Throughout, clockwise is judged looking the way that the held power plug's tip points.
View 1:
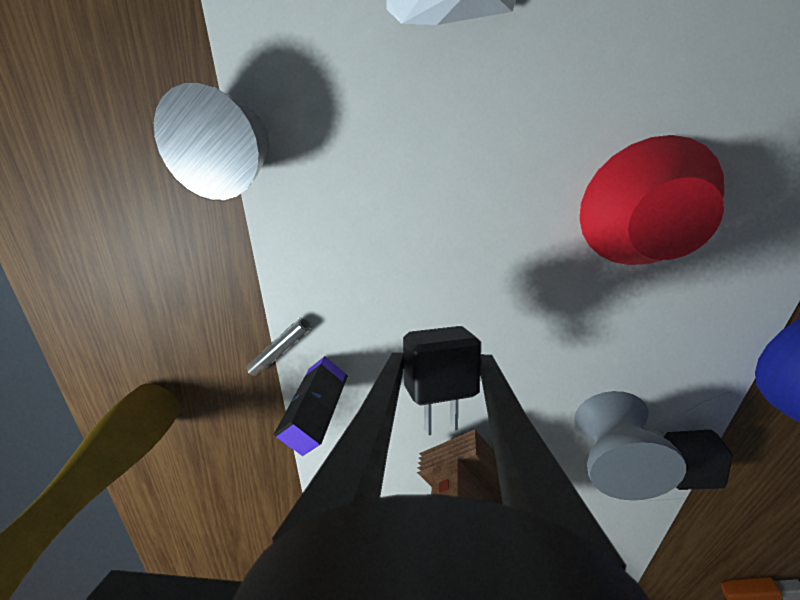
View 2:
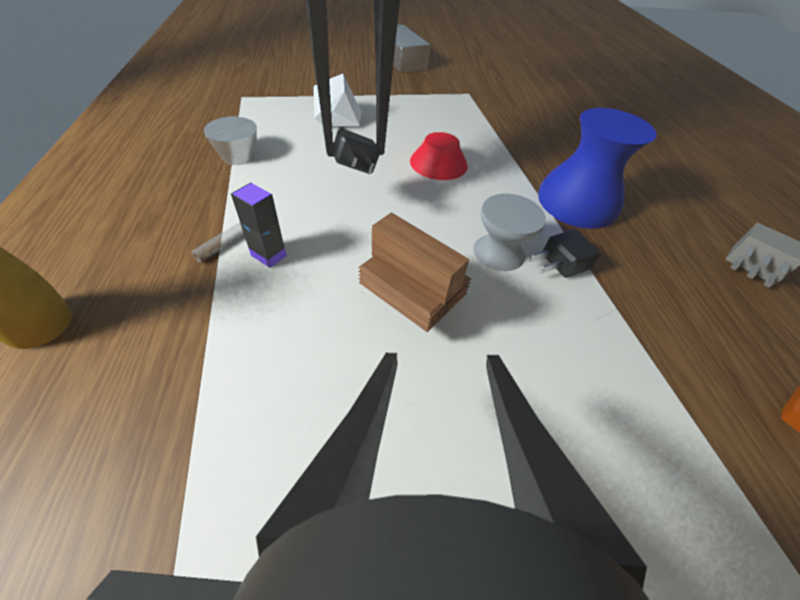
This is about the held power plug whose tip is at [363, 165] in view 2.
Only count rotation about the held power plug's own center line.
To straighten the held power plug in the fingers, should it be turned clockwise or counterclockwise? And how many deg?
21° clockwise

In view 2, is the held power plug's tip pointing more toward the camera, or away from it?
Toward
